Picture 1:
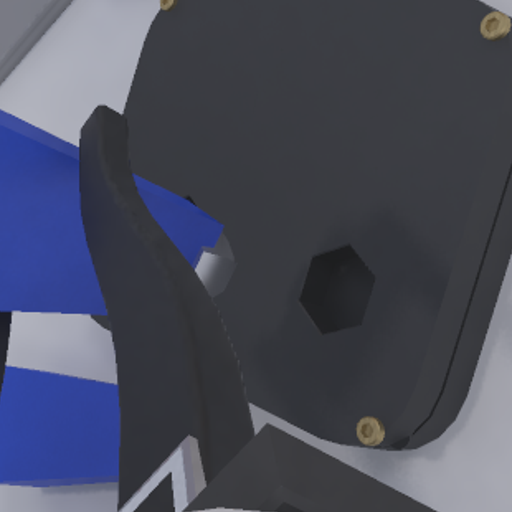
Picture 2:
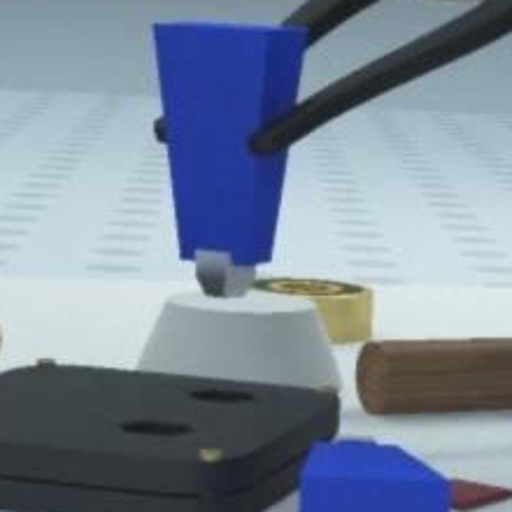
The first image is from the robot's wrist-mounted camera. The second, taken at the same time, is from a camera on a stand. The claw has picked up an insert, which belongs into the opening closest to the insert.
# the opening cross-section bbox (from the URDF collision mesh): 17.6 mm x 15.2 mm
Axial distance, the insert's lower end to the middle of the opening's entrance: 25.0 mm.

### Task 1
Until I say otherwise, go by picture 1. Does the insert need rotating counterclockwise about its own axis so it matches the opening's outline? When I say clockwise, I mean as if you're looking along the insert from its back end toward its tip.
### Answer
yes

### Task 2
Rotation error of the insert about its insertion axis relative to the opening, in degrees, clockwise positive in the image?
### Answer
+12

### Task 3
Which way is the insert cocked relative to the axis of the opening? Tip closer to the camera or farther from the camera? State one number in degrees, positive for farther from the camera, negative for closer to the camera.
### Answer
-1

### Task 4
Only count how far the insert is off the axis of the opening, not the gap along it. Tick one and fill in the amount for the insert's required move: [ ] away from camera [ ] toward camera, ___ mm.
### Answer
Toward camera, 6.5 mm

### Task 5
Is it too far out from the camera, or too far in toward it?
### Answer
Too far out from the camera, 6.5 mm.

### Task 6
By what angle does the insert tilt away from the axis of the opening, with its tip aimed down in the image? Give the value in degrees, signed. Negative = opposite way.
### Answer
1
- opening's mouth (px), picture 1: (334, 289)
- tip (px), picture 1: (215, 266)
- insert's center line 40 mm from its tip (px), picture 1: (38, 219)
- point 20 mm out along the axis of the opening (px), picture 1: (262, 271)
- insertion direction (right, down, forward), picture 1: [0.81, 0.22, 0.54]
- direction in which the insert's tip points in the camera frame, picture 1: [0.81, 0.23, 0.53]
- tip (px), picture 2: (225, 295)
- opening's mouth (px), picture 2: (223, 395)
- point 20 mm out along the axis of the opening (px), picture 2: (226, 312)
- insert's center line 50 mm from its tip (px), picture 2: (229, 79)
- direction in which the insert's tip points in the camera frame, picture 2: [-0.04, 0.97, 0.22]
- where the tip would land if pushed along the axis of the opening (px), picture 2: (221, 400)
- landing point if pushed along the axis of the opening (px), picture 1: (307, 288)
